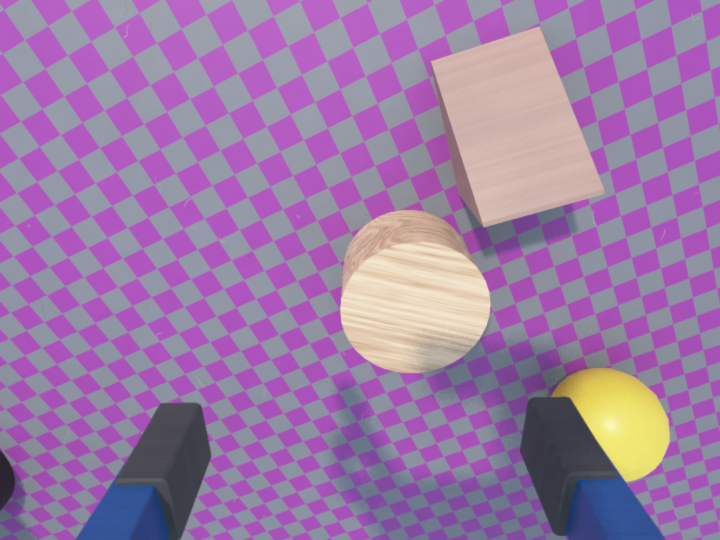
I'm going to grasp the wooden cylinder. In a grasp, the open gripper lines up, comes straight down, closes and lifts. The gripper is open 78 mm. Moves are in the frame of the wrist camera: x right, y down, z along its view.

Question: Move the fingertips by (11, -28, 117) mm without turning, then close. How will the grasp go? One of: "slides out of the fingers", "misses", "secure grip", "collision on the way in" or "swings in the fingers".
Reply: collision on the way in

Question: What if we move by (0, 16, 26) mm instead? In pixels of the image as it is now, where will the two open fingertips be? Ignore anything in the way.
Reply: (237, 455) and (494, 451)

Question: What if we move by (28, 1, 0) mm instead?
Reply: (320, 432) and (637, 427)

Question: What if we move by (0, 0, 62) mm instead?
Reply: (260, 374) and (465, 371)

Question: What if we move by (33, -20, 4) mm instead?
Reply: (342, 348) and (649, 343)

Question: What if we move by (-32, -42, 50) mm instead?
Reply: (163, 262) and (383, 259)

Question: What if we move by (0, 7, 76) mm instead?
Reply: (268, 384) and (457, 381)

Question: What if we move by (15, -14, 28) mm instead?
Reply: (286, 352) and (539, 348)
